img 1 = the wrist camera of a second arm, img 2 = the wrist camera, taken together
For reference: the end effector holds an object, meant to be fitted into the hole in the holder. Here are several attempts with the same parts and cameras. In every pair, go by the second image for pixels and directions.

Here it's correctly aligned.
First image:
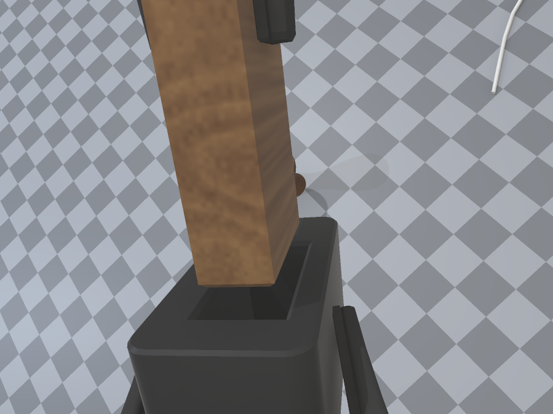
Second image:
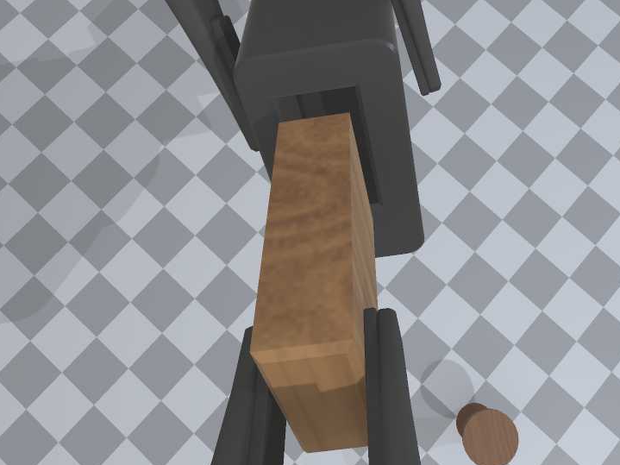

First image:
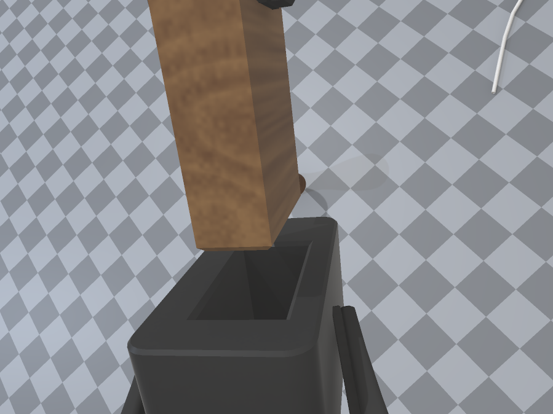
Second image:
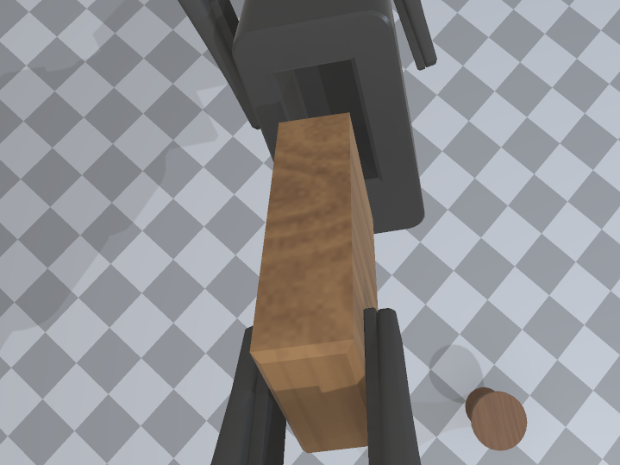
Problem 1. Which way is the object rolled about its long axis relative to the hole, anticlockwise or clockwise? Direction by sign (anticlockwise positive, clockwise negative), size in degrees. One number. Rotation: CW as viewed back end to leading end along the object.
-1.5

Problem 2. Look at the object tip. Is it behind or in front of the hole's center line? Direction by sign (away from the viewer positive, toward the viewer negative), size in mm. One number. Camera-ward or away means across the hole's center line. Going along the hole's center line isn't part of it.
2.4

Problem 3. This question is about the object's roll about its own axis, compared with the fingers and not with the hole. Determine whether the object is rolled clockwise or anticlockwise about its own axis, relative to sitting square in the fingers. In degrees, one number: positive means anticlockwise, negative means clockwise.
0.0
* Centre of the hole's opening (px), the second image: (328, 132)
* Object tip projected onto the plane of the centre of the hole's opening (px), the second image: (330, 140)

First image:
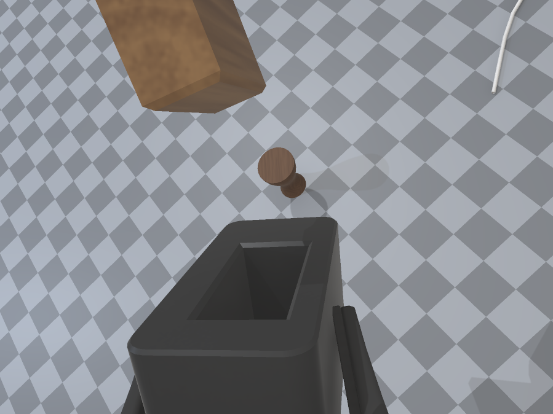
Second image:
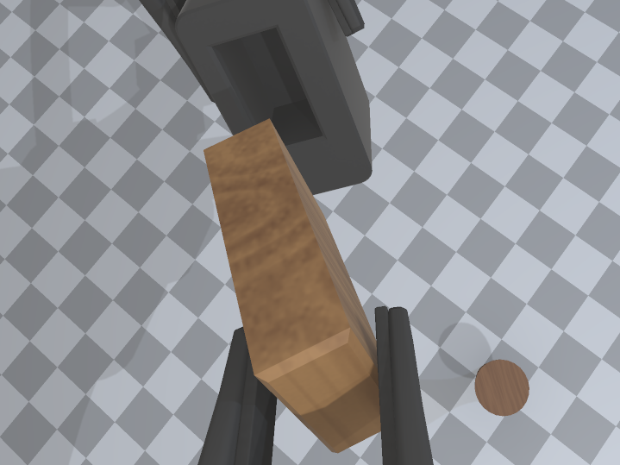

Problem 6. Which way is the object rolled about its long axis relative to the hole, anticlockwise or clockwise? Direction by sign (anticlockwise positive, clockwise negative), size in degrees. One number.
1.2

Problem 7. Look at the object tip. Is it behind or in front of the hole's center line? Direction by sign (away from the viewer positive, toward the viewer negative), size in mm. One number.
-1.6

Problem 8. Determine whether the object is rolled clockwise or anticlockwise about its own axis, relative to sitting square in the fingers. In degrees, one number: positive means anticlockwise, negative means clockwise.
8.6
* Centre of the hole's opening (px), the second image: (270, 95)
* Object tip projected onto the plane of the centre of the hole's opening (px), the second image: (283, 93)
